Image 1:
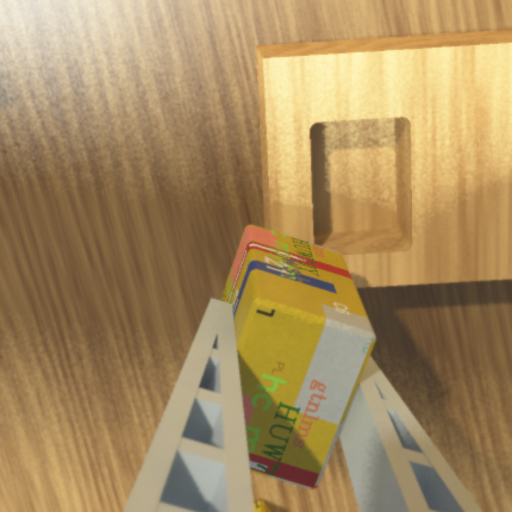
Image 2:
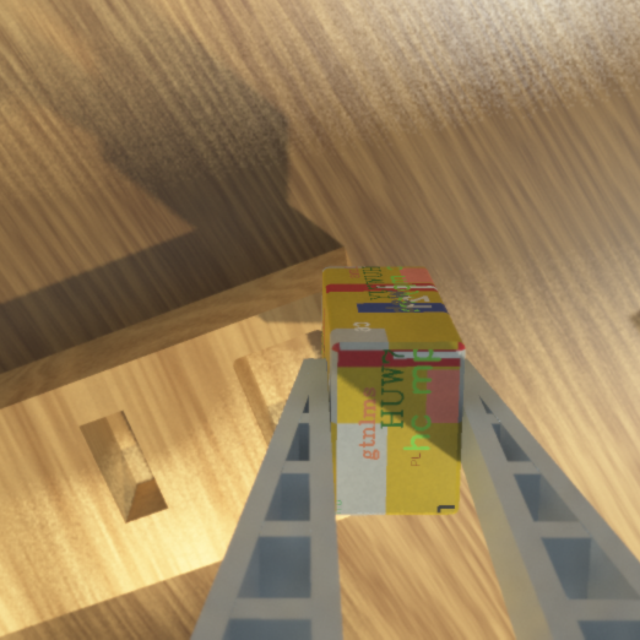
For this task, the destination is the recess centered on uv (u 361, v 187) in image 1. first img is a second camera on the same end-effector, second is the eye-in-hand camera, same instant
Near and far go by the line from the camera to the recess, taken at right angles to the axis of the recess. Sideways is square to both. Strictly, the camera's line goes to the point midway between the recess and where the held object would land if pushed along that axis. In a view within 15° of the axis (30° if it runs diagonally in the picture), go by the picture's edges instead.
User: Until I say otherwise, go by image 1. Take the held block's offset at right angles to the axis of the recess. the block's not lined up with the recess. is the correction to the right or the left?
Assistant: to the right
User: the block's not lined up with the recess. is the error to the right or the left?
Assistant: to the left
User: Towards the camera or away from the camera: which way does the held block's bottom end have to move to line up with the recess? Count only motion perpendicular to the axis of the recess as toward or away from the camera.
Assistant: Towards
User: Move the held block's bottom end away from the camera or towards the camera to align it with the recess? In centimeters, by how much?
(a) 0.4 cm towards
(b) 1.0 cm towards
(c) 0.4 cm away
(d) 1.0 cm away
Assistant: b
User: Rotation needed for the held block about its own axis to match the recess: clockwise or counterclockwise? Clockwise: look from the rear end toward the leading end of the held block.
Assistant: Counterclockwise
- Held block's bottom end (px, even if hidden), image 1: [272, 302]
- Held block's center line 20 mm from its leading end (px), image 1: [278, 342]
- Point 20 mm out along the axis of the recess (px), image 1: [378, 212]
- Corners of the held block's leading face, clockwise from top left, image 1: [249, 227], [338, 254], [293, 374], [207, 348]
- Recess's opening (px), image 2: [301, 404]
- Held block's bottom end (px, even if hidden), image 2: [373, 336]
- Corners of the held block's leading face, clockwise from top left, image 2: [326, 269], [422, 269], [419, 400], [325, 401]
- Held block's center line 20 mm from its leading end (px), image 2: [383, 376]
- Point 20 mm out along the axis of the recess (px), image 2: [301, 446]
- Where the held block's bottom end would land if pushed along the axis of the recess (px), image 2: [367, 301]
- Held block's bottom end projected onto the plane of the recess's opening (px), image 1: [265, 268]
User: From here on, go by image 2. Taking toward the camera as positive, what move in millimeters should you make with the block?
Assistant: -25 mm
